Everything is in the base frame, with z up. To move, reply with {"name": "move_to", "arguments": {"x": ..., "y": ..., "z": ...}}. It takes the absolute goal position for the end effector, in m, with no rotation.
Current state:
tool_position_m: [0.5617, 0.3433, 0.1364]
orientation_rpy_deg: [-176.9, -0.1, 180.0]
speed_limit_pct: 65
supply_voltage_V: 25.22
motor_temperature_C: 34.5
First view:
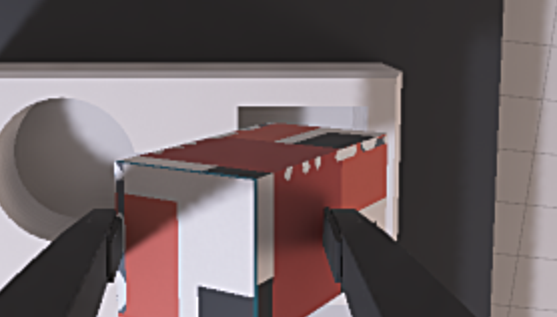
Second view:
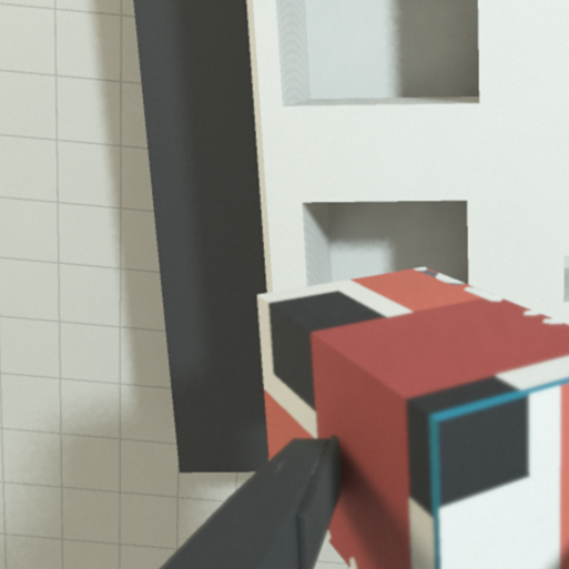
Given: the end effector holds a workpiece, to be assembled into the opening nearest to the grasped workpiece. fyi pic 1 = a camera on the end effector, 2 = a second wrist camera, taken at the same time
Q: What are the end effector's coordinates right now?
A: [0.5617, 0.3433, 0.1364]
